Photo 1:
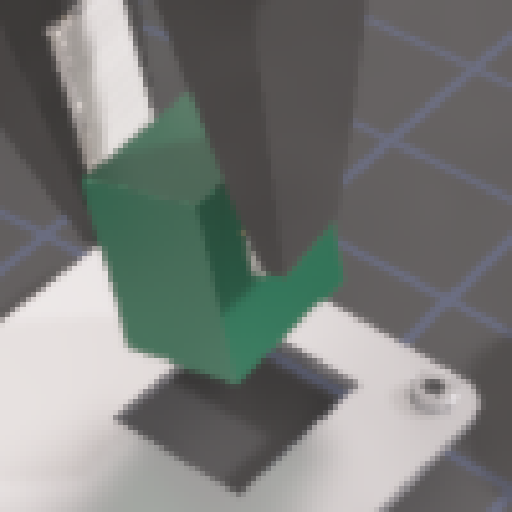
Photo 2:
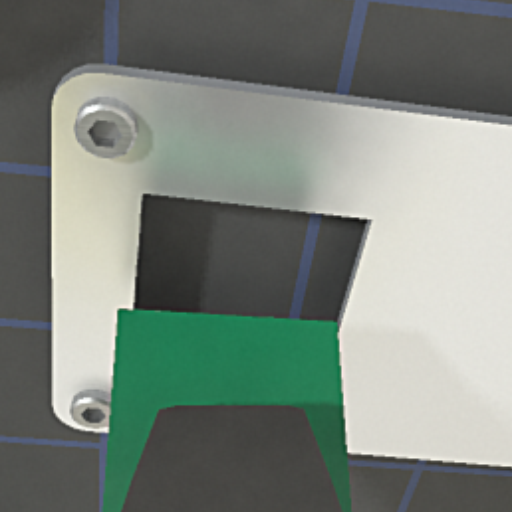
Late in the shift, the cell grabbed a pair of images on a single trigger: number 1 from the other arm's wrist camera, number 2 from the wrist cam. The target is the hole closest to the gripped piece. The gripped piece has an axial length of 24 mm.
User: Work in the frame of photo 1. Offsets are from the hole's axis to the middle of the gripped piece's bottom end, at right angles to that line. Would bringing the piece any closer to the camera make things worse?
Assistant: No

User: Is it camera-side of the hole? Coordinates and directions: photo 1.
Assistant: No.

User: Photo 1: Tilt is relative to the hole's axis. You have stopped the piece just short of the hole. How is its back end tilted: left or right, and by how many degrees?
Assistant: Left, 14°

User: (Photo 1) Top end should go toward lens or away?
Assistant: toward

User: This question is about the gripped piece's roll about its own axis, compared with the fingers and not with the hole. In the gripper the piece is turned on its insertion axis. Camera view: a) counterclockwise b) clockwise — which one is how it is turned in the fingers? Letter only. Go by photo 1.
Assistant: b

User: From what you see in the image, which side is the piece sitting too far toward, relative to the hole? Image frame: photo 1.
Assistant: The left
